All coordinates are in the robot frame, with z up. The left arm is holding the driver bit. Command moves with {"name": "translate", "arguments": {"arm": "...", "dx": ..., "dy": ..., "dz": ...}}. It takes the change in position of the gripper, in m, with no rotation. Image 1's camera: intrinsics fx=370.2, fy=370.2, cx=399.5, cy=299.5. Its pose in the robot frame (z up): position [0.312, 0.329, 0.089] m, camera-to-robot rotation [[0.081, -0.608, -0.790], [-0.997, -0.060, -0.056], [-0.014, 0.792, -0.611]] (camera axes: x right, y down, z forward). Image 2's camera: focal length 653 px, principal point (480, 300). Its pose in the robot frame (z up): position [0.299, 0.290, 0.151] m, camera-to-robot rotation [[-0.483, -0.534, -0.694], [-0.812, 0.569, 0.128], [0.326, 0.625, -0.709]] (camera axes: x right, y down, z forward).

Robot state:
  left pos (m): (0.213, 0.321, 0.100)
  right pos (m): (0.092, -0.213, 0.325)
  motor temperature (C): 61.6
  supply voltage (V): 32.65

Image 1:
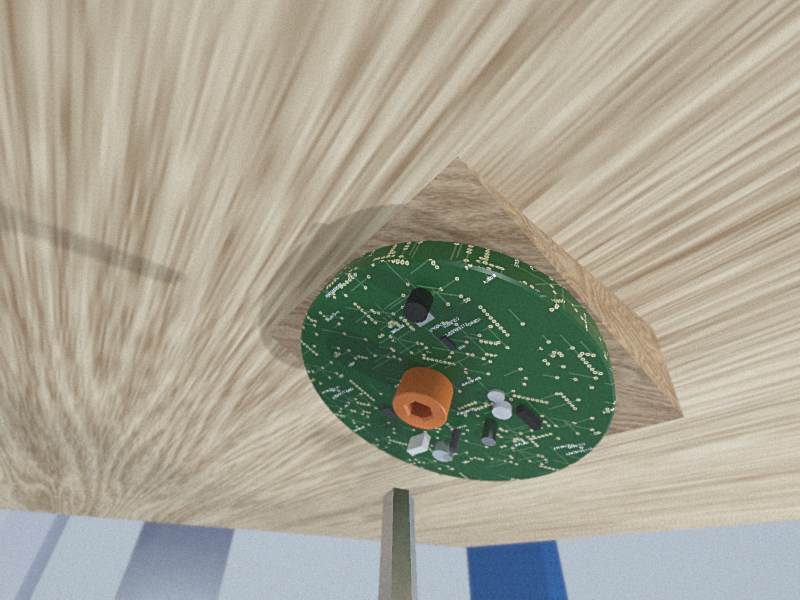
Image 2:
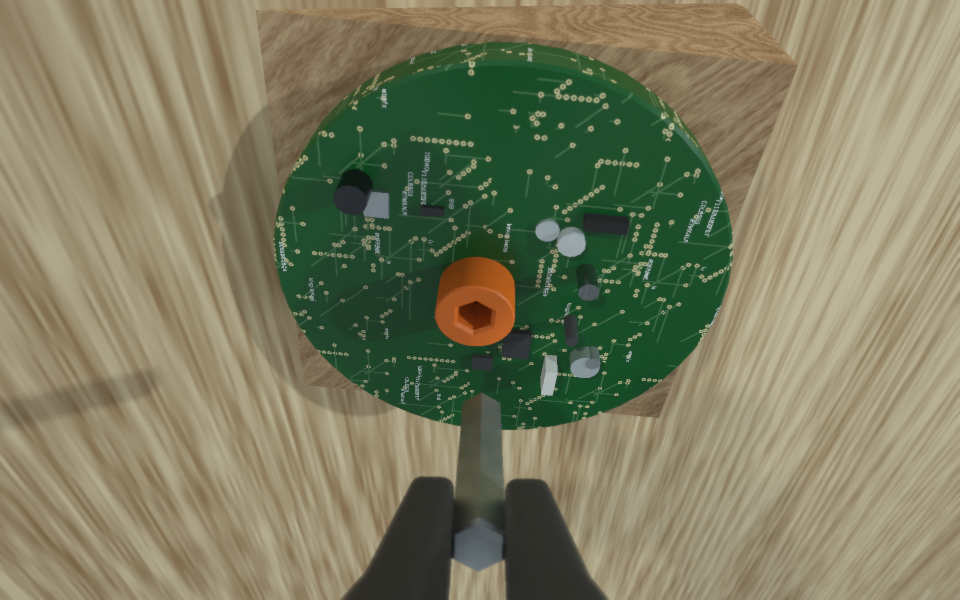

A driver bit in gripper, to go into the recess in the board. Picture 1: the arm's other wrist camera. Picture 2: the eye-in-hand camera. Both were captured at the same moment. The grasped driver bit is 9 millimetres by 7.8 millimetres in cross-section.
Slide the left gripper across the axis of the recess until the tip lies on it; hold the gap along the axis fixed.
{"name": "translate", "arguments": {"arm": "left", "dx": 0.003, "dy": 0.002, "dz": -0.001}}
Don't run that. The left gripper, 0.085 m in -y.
{"name": "translate", "arguments": {"arm": "left", "dx": 0.000, "dy": -0.085, "dz": 0.000}}
